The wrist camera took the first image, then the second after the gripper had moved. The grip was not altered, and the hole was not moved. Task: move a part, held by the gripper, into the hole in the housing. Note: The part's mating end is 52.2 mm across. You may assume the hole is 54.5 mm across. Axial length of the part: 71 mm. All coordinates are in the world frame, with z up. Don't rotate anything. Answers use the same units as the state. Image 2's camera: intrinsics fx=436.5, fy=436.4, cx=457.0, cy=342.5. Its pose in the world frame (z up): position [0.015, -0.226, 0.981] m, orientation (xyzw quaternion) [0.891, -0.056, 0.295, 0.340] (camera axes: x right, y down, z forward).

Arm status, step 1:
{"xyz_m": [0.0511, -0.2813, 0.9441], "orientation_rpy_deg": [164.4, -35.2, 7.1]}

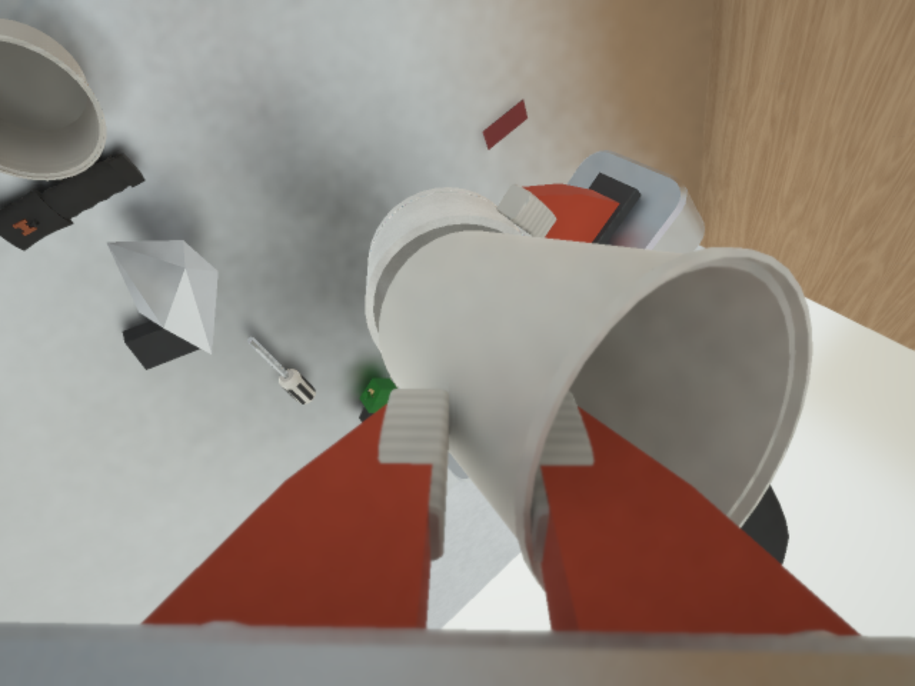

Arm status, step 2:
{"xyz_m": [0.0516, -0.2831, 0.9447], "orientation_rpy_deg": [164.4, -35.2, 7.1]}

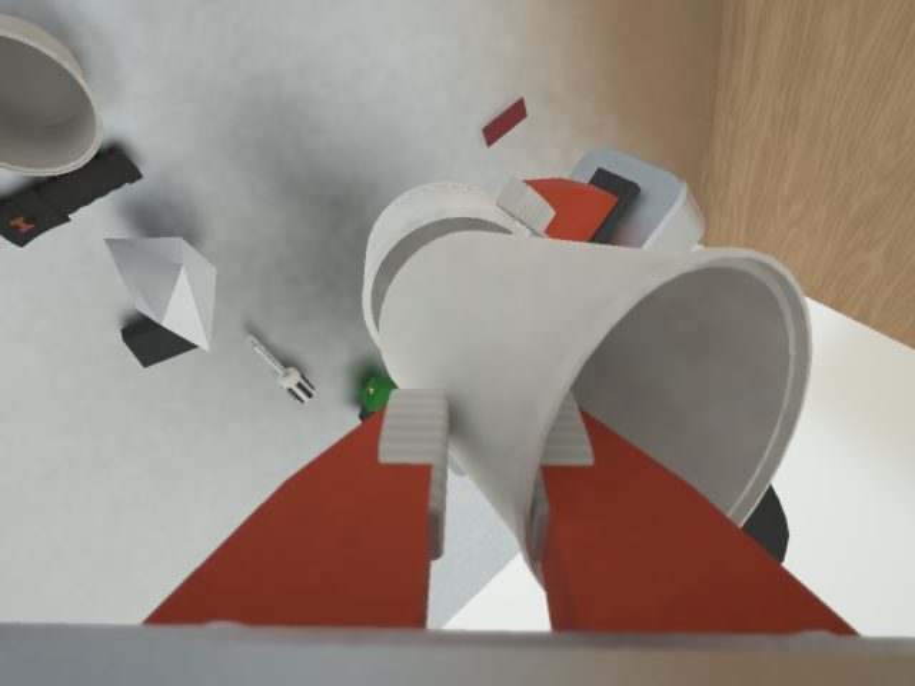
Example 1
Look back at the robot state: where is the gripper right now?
[0.0516, -0.2831, 0.9447]
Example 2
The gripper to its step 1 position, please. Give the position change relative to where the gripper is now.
[-0.0005, 0.0018, -0.0006]
